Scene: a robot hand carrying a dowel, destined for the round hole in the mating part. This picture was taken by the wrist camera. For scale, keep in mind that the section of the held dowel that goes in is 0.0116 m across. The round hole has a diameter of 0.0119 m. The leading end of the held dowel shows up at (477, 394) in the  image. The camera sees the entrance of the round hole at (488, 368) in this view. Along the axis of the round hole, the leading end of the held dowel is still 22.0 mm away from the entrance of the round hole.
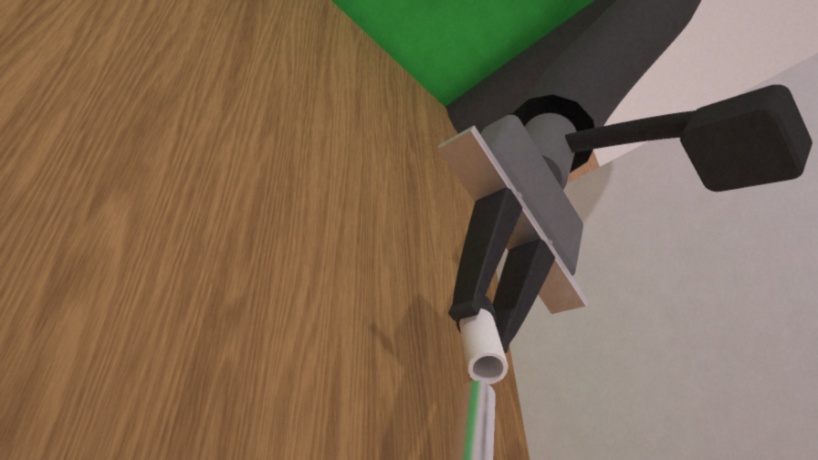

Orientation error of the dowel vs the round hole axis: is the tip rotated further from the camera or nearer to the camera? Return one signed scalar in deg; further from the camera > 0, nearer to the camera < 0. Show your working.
If it were straight, the dowel would be seen about 41° from end-on
It's seen about 39° from end-on
Its back end leans 41 - 39 = 2° nearer to the camera, so its tip points further from the camera
Answer: 2

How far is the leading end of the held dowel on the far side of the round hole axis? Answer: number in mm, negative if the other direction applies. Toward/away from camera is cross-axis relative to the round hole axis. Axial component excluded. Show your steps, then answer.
Tip at (477, 394), round hole at (488, 368)
Gap along the axis ≈ 22.0 mm
Pushed straight in, it lands at (469, 355)
Its miss has a component of 16.6 px nearer to the camera
Scale that way ≈ 2.18 px/mm
Offset = 16.6 / 2.18 = 7.6 mm
Answer: -7.6
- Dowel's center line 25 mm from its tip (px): (472, 452)
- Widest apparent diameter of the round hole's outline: 31 px
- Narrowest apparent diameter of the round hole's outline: 25 px
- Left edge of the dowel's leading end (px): (460, 395)
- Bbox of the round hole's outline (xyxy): [472, 355, 503, 381]
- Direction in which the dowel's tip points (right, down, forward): [0.20, -0.34, 0.92]
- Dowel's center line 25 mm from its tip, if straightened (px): (489, 454)
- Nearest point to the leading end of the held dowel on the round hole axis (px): (498, 409)
